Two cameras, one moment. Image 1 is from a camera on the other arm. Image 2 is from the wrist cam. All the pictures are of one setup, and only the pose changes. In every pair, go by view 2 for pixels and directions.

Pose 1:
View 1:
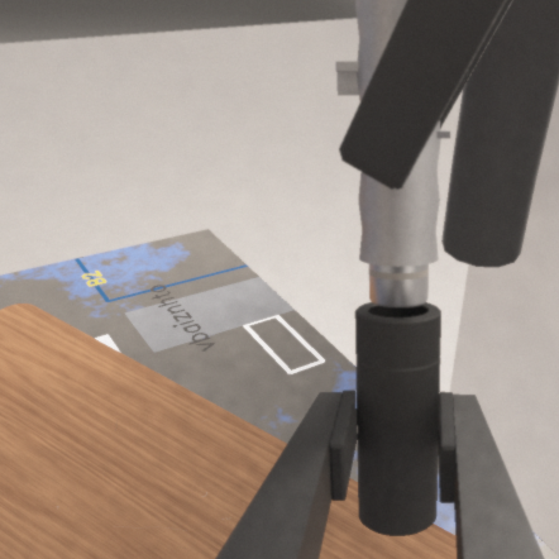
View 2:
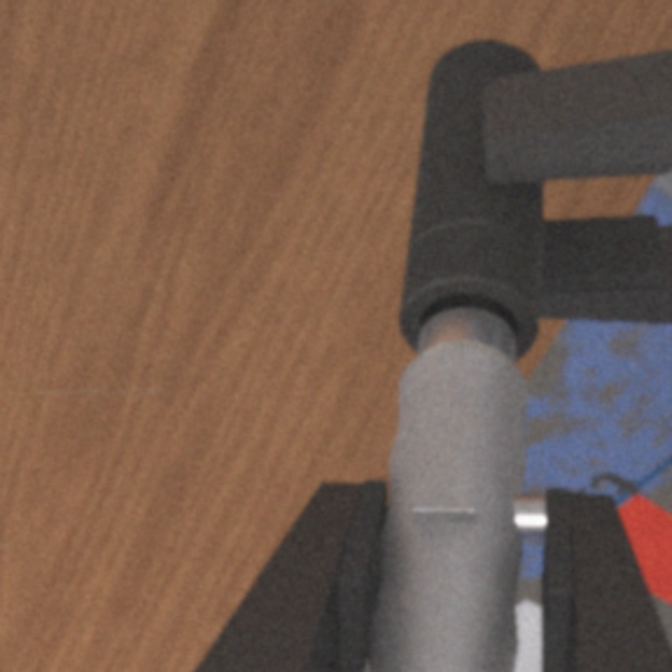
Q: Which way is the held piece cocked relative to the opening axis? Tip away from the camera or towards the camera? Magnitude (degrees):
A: 0°
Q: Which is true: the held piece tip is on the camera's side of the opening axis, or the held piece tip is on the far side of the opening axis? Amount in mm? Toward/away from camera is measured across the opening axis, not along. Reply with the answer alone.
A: Camera's side, 0.1 mm

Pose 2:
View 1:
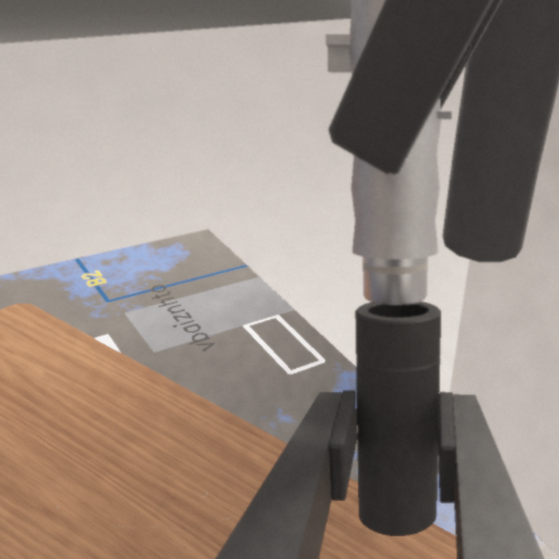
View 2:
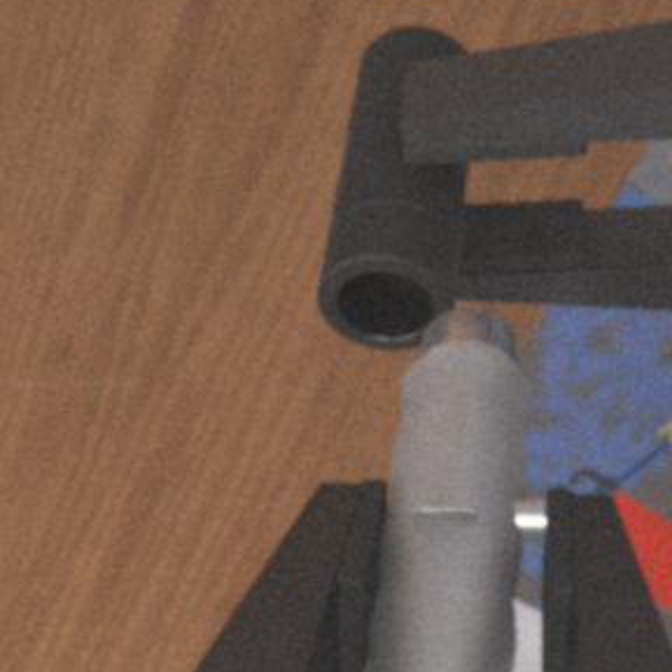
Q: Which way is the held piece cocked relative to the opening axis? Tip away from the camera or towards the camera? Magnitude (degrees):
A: 0°
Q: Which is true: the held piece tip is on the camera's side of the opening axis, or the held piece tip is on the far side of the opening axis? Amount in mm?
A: Camera's side, 1.6 mm
